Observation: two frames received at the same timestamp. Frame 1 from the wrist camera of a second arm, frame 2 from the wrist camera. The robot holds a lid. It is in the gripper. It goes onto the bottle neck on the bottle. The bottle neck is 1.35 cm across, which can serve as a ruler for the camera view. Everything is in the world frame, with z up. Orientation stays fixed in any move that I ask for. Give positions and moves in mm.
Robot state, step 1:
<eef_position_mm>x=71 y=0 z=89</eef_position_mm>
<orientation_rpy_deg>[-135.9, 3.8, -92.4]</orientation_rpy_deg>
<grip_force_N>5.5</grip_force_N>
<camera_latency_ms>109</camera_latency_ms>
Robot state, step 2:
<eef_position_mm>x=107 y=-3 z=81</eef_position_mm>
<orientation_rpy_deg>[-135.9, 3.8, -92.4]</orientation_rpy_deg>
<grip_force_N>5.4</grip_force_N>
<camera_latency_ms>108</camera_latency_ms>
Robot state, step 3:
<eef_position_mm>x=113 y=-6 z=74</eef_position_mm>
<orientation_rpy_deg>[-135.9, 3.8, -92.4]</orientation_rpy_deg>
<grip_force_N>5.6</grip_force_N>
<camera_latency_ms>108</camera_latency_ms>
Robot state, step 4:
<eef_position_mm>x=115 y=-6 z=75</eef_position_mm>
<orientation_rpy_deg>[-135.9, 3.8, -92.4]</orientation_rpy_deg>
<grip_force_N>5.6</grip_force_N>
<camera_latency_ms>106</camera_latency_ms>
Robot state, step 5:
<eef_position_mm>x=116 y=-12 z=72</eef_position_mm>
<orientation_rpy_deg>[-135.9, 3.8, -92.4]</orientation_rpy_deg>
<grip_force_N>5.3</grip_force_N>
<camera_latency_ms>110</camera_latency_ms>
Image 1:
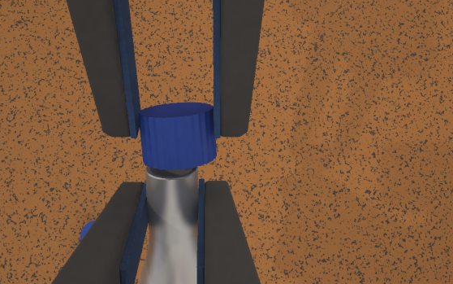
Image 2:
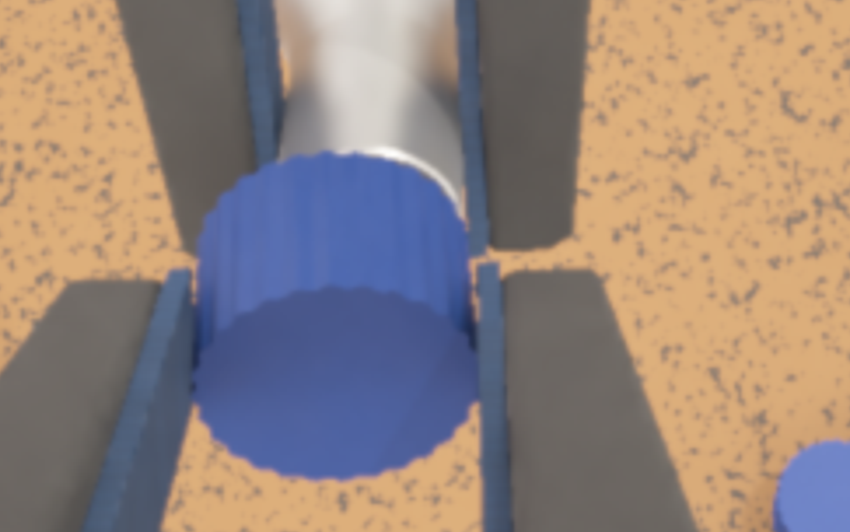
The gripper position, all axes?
x=116 y=-12 z=72
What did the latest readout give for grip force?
5.3 N
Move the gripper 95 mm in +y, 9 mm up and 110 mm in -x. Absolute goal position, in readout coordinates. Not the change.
x=6 y=83 z=81
